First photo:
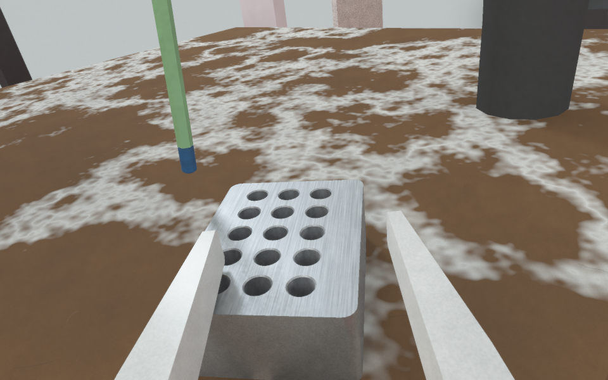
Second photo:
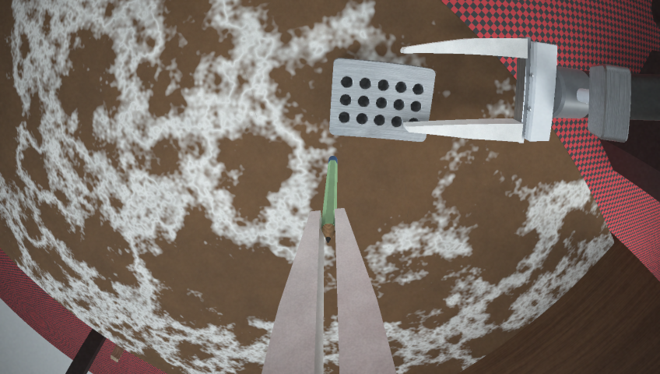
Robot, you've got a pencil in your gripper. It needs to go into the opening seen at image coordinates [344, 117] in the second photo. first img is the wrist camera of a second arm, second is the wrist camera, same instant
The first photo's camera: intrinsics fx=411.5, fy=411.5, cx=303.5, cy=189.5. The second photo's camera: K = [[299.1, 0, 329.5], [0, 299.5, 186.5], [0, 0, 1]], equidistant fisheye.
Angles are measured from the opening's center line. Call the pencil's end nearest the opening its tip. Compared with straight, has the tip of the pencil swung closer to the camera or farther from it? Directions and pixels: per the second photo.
farther
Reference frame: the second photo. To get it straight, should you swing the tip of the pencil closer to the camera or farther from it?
closer
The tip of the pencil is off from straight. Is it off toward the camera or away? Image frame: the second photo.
away
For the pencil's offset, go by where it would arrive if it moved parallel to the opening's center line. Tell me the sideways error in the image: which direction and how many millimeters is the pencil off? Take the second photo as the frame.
Left, 12.5 mm
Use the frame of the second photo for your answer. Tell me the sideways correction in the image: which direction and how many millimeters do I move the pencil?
Right, 12.5 mm
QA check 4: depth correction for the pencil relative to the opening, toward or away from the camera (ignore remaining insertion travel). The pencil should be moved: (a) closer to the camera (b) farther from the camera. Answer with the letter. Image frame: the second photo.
a
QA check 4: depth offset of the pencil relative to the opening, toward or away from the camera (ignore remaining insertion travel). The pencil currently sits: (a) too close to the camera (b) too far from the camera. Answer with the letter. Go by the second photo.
b
